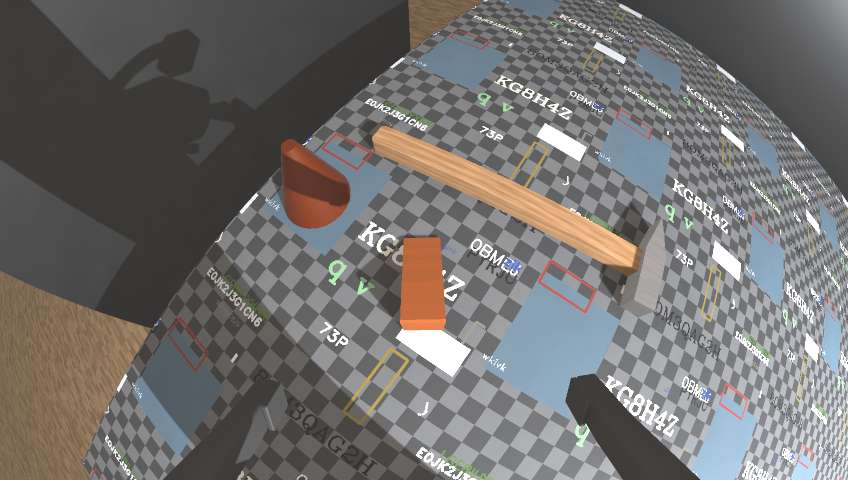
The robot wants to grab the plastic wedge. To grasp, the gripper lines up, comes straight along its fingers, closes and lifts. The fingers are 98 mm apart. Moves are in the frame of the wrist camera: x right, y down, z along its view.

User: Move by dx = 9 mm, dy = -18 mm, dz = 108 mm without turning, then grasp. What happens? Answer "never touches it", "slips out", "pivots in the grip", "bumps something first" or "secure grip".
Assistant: secure grip

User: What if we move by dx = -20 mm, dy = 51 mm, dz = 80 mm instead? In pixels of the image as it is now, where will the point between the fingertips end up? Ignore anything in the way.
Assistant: (391, 412)
